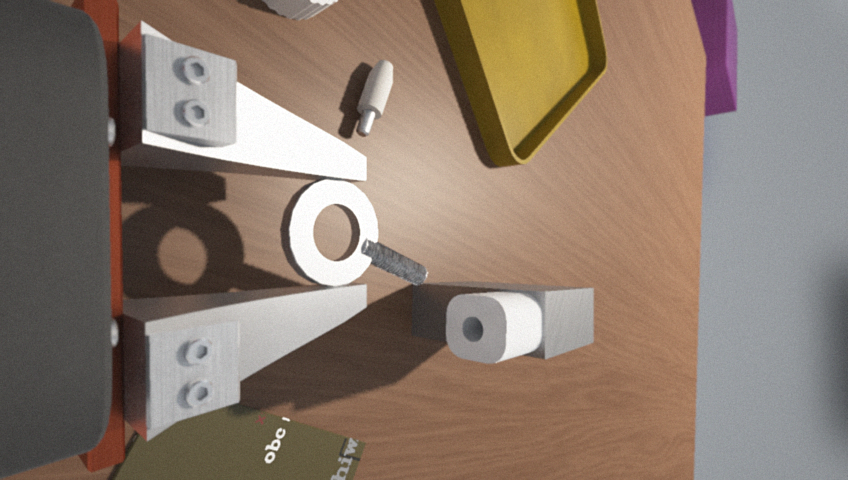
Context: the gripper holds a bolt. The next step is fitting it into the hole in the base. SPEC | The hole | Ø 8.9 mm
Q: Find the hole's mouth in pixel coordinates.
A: (472, 329)
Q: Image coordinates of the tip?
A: (419, 275)
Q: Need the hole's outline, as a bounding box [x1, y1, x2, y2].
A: [462, 316, 483, 342]
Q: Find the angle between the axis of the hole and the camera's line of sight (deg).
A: 36
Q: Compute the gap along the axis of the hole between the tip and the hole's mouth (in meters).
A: 0.005
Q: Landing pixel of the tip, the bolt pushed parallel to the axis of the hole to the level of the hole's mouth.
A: (428, 275)
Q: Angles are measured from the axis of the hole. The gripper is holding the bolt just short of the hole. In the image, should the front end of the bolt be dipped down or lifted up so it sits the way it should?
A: up
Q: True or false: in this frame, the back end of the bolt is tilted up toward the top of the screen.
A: True
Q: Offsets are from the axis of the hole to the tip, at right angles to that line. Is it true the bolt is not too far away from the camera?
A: No
